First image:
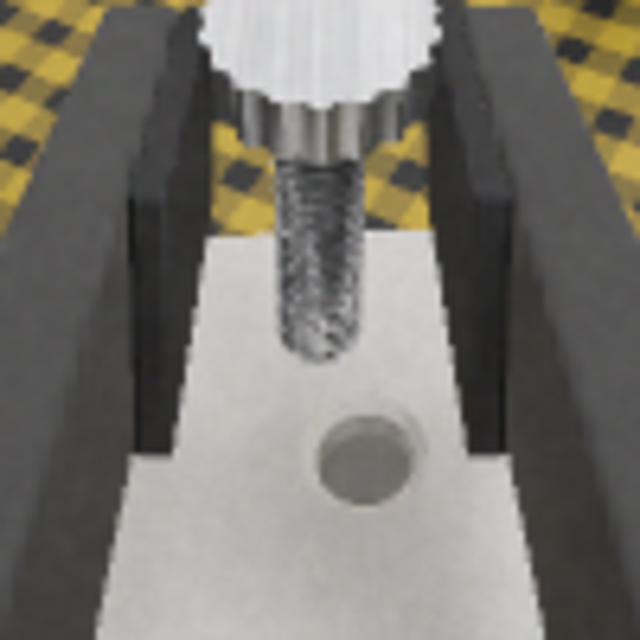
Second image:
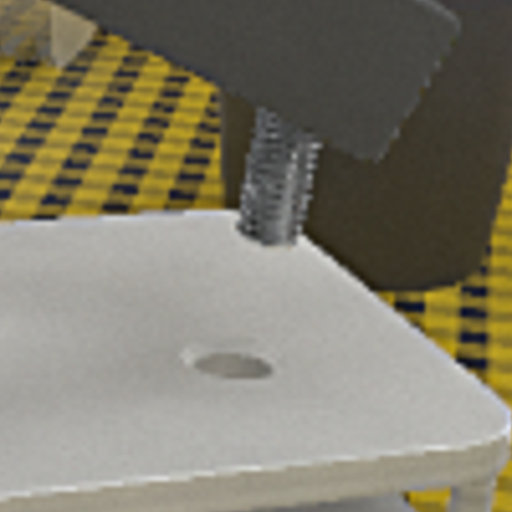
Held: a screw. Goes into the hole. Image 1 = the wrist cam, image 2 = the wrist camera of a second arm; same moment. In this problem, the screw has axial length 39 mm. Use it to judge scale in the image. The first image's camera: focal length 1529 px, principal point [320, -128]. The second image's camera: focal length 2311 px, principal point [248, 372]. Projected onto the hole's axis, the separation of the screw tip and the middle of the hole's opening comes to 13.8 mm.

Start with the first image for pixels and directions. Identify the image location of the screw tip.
[319, 331]

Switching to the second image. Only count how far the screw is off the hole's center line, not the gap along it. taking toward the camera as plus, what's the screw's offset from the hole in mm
-4.8 mm

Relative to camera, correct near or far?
Near

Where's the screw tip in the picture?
[267, 236]

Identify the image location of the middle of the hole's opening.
[234, 358]

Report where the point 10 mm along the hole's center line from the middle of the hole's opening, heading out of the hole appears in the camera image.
[241, 278]

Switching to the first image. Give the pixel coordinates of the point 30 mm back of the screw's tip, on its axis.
[319, 101]

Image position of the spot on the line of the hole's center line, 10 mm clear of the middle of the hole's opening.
[356, 394]

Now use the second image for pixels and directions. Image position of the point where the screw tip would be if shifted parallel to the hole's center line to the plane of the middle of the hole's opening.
[257, 344]

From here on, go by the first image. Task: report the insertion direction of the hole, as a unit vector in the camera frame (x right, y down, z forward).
[0.08, 0.77, 0.63]

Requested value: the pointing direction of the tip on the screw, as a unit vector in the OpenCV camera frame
[0.00, 0.81, 0.59]

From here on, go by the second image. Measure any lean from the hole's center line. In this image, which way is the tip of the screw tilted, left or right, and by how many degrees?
Left, 5 degrees

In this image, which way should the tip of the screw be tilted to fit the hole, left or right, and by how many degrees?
Right, 5 degrees

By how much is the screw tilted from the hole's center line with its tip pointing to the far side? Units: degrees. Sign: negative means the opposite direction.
3

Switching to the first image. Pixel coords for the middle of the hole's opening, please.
[363, 451]

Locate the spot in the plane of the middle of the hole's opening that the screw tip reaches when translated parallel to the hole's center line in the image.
[331, 411]

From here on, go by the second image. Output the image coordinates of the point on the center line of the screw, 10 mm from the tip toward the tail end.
[282, 157]

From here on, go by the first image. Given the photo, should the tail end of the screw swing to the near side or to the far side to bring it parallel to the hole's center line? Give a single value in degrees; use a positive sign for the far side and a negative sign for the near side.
-3

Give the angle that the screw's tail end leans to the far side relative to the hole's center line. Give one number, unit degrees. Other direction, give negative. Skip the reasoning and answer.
3
